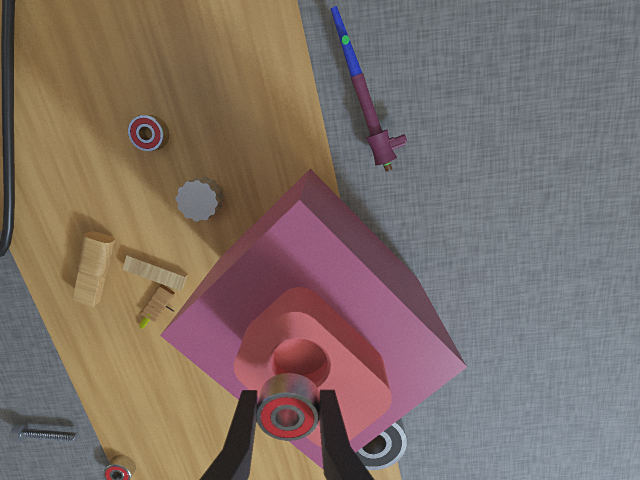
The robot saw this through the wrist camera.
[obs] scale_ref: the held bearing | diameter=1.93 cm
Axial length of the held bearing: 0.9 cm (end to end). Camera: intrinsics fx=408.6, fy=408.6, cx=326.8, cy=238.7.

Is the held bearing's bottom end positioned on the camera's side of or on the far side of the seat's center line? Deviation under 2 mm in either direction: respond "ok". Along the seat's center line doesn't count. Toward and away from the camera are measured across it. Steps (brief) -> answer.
Leading end at (289, 397), seat at (299, 365)
Gap along the axis ≈ 11.1 mm
Pushed straight in, it lands at (292, 376)
Its miss has a component of 11.3 px away from the camera
Scale that way ≈ 2.5 px/mm
Offset = 11.3 / 2.5 = 4.5 mm
=> far side

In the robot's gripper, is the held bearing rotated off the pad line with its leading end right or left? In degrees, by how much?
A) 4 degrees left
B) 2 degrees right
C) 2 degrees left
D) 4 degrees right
D

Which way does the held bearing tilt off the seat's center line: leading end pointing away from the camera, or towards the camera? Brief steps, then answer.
Leading end at (289, 397)
10 mm back along its center line: (286, 421)
If it were straight, that would be at (286, 419)
The difference has a component of 2.8 px away from the camera
At about 2.78 px/mm, that's 2.8 / 2.78 = 1.0 mm
Its rear end leans asin(1.0 / 10) = 6° that way, so its leading end points towards the camera
=> towards
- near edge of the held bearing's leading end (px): (292, 373)
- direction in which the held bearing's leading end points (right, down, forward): [0.00, -0.38, 0.92]
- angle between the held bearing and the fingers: 8 degrees
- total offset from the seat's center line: 4.8 mm
